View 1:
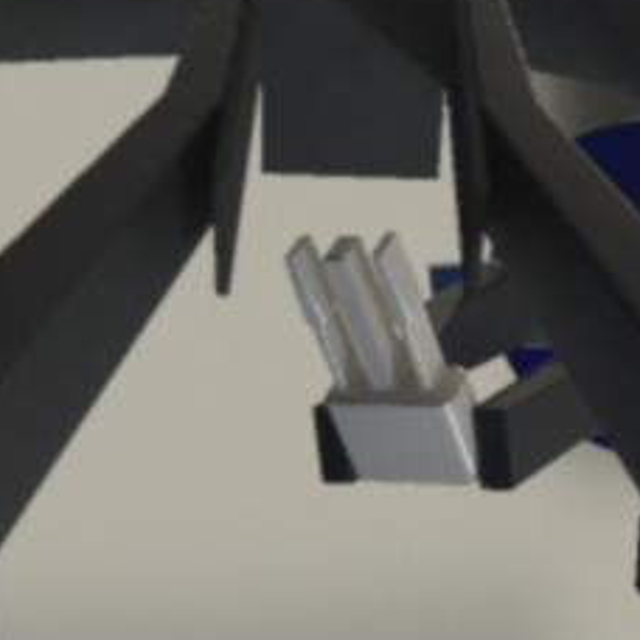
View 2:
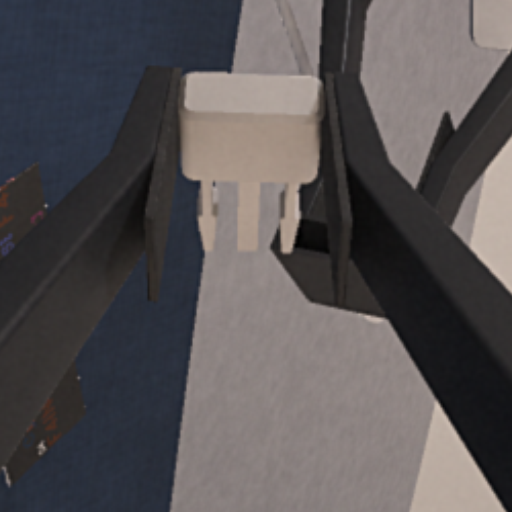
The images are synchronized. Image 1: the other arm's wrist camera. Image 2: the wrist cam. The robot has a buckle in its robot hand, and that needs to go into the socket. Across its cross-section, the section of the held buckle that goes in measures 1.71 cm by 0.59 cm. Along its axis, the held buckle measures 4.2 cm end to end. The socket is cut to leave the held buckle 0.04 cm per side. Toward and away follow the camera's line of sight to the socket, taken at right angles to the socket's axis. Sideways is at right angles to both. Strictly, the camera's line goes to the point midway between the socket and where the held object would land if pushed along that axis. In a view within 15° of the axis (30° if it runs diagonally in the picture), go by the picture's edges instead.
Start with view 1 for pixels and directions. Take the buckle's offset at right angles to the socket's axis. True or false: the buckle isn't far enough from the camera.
False
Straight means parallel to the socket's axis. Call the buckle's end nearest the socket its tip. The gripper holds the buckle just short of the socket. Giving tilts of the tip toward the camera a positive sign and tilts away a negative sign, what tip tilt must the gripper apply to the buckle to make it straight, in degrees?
+8.5°
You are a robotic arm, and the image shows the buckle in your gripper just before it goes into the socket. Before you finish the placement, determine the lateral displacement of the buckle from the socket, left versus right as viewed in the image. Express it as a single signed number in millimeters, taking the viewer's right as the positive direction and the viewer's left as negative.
-1.1 mm
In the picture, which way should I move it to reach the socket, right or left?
right
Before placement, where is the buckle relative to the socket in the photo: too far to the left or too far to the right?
It's too far to the left.
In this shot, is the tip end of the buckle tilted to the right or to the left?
It's tilted to the left.
